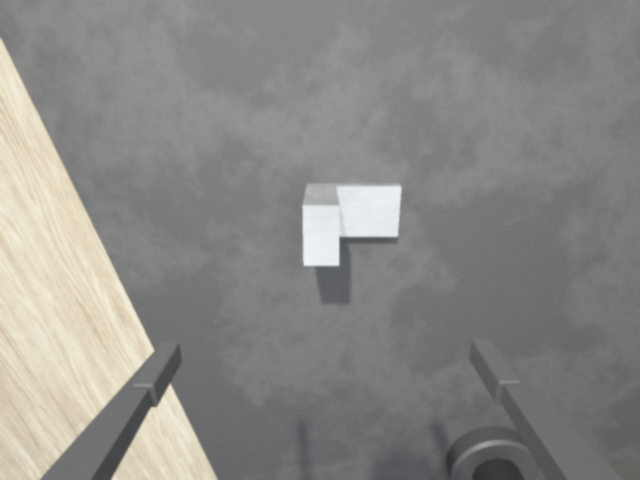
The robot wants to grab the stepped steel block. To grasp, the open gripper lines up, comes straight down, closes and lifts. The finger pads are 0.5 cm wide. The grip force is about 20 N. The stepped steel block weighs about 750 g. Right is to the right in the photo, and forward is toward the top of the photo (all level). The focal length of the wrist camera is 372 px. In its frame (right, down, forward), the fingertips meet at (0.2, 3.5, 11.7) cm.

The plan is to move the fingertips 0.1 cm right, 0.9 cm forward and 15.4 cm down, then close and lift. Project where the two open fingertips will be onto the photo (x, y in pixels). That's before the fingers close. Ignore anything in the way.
(259, 204) and (389, 202)

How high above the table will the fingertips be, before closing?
4.8 cm

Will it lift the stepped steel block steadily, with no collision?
Yes

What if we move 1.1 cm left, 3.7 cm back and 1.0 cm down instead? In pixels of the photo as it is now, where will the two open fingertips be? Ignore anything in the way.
(175, 416) and (417, 414)

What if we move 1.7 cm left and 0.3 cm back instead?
(128, 359) and (414, 356)
